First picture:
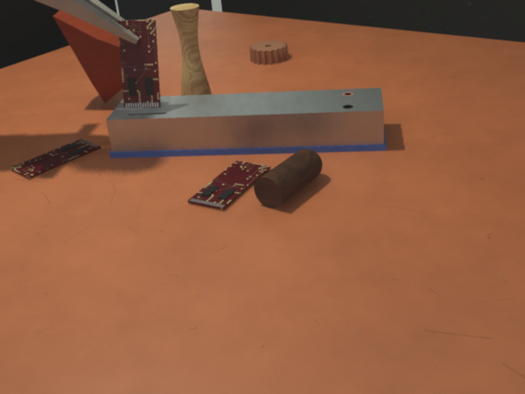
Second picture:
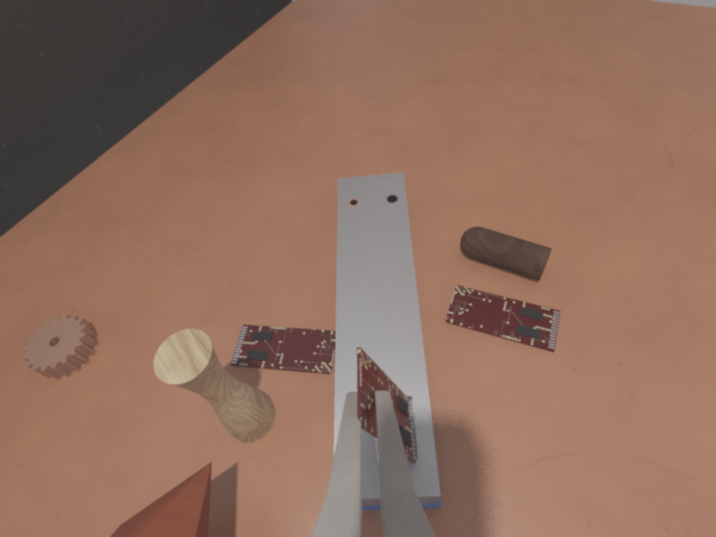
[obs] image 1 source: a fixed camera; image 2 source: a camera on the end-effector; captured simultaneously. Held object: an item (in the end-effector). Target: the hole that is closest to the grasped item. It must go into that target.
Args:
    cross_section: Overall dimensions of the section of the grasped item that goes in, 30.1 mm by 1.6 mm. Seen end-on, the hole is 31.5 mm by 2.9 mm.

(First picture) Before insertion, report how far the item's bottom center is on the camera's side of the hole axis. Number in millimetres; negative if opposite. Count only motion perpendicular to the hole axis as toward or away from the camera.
-1
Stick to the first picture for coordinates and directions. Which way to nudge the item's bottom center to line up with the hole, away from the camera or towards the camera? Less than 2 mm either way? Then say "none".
none
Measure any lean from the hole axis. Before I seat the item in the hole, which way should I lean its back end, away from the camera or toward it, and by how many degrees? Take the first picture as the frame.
Toward the camera, by 15 degrees.
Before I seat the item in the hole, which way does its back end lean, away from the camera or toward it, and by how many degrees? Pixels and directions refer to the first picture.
Away from the camera, by 15 degrees.
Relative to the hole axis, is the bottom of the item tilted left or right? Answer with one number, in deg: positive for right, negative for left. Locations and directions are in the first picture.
-6
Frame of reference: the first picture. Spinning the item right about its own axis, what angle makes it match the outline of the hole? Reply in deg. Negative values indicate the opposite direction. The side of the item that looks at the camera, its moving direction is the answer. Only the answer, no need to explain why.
0
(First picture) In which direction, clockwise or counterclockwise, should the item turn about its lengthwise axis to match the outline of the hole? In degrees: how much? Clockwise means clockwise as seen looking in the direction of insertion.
0°
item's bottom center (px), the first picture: [142, 107]
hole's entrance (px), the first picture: [147, 113]
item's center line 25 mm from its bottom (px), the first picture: [140, 76]
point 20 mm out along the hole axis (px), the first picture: [143, 90]
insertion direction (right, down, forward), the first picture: [0.08, 0.88, 0.47]
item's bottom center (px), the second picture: [411, 430]
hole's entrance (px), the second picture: [412, 426]
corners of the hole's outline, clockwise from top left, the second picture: [406, 396], [412, 395], [418, 459], [412, 459]
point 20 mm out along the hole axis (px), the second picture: [411, 415]
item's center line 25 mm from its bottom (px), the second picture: [395, 416]
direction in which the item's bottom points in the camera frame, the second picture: [0.38, 0.54, 0.75]
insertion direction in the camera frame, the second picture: [0.11, 0.57, 0.81]
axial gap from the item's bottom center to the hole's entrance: 5 mm
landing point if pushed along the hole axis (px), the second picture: [411, 433]
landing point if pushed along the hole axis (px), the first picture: [143, 113]
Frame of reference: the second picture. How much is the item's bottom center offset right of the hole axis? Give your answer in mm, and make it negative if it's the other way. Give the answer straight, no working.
0
